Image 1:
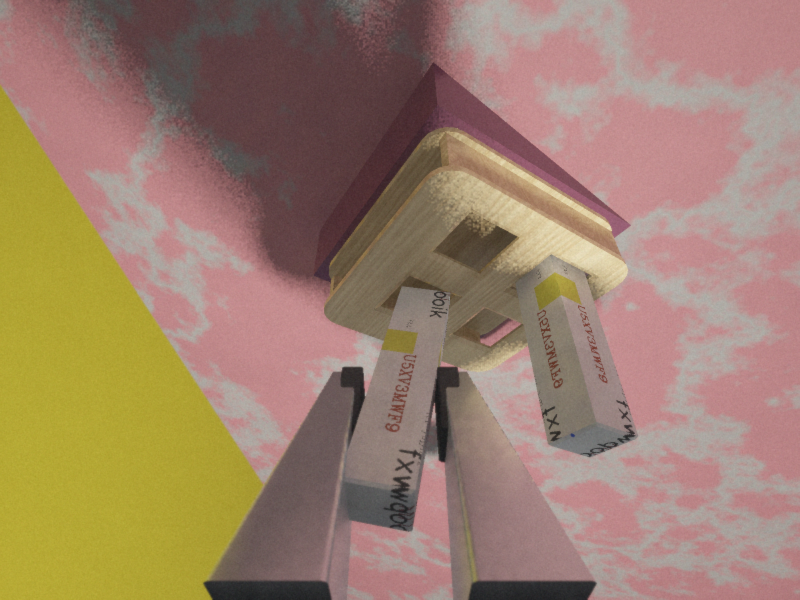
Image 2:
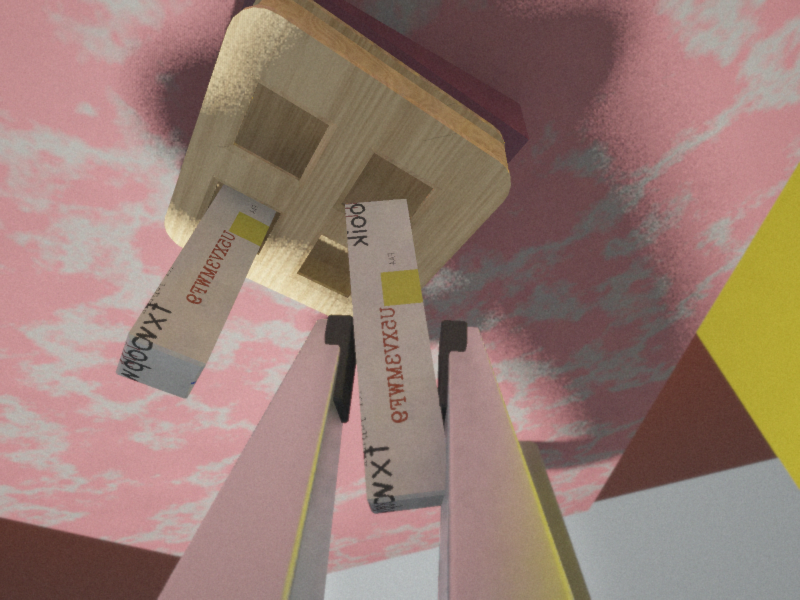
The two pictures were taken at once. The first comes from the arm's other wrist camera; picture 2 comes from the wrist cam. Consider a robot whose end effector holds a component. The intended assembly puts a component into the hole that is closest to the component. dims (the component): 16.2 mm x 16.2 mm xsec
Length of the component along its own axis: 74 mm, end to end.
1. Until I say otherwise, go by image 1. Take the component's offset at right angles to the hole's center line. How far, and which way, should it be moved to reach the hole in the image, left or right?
2.5 mm left
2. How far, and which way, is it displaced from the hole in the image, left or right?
2.5 mm right
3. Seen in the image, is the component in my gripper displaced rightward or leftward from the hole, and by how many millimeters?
Rightward, 2.5 mm
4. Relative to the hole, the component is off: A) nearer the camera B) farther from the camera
A
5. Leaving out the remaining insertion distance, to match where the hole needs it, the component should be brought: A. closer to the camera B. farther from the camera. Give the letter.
B
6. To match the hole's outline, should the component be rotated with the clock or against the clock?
with
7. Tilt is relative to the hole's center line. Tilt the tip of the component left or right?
Left
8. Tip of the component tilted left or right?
Right
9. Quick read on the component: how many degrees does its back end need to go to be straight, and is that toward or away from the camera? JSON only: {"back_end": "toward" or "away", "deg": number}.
{"back_end": "away", "deg": 16}
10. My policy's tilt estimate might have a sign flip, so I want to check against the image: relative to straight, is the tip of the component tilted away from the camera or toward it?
The tip is tilted away from the camera.
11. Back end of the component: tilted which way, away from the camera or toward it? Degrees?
Toward the camera, 16°
